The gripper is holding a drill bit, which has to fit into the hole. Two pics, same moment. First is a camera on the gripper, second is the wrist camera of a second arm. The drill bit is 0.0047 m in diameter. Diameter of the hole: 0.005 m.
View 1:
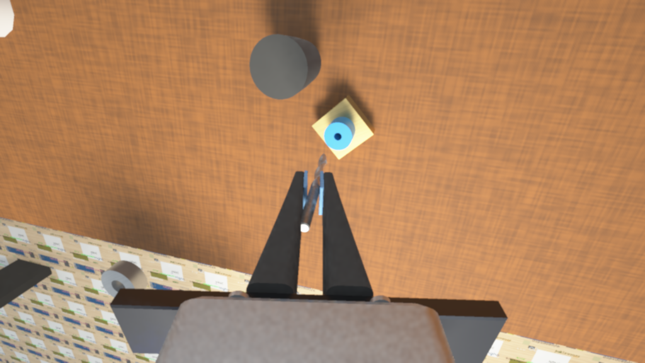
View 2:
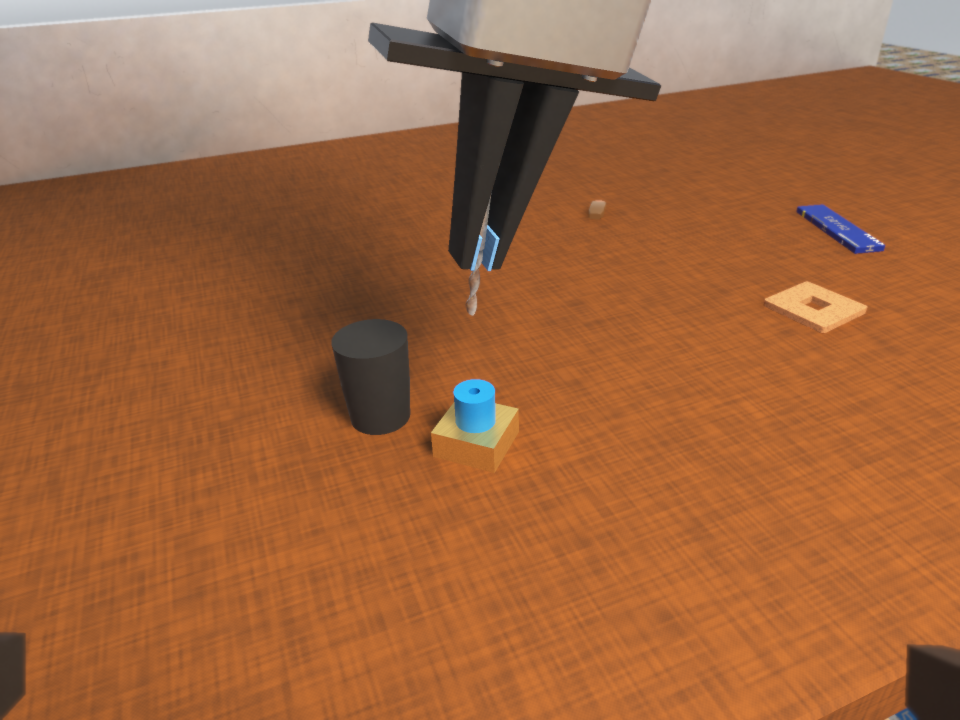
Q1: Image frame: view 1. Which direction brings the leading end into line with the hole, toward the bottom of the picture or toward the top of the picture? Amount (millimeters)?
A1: 0.0 mm
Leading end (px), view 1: [324, 157]

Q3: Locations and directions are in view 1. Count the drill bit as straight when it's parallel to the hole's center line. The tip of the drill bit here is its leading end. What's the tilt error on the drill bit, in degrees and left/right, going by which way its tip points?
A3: 4.2° left

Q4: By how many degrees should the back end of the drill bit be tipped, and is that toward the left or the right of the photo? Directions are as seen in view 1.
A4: 4.2°, toward the left.
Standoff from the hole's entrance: 39.4 mm
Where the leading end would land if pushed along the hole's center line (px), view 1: [337, 136]
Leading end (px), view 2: [470, 312]
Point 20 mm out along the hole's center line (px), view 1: [331, 146]
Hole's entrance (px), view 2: [474, 391]

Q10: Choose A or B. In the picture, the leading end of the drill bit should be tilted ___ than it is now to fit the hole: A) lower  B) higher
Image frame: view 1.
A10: A

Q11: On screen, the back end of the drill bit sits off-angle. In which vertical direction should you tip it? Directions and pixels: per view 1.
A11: Up
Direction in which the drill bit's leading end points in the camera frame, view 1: [0.17, -0.56, 0.81]
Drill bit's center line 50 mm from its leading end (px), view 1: [306, 219]
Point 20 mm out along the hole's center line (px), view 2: [472, 352]
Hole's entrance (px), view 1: [337, 136]
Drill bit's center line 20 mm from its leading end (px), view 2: [475, 270]
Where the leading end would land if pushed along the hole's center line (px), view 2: [474, 391]
